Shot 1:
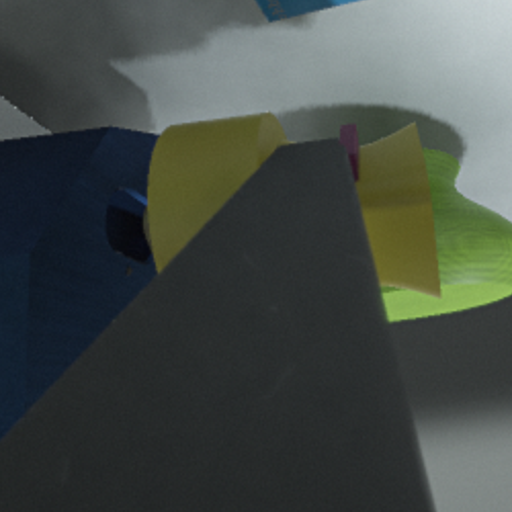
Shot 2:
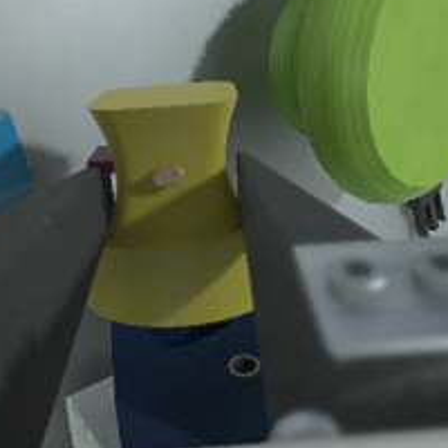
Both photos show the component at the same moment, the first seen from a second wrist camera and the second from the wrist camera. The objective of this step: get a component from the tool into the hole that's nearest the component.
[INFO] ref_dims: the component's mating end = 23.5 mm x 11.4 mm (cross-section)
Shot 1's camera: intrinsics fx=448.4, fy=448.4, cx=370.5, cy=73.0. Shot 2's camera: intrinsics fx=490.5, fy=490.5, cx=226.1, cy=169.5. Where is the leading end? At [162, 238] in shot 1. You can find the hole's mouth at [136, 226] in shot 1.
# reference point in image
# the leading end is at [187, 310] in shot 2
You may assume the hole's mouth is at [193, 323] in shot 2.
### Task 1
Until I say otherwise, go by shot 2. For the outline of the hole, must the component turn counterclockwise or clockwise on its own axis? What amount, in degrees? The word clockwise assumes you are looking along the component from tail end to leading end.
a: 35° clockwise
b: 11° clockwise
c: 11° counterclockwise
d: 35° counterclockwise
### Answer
d

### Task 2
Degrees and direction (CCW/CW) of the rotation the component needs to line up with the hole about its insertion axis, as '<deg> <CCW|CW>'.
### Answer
35 CCW
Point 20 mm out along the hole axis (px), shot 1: [211, 216]

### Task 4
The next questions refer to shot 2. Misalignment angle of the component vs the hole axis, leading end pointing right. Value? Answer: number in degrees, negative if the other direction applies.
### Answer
1
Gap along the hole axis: 10.2 mm
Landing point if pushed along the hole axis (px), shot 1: [121, 244]

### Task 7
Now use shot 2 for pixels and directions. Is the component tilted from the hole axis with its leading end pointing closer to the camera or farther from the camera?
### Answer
Farther
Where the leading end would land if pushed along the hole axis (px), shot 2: [189, 338]
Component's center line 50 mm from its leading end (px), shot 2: [171, 152]
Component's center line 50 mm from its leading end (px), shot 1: [362, 213]
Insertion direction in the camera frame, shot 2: [0.04, 0.95, 0.30]

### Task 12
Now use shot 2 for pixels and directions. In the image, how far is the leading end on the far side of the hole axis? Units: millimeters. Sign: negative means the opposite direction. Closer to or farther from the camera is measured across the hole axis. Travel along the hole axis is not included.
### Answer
-7.9

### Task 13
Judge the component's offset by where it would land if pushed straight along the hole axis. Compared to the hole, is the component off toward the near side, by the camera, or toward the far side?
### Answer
Toward the near side, 7.9 mm.
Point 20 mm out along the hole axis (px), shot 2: [190, 268]
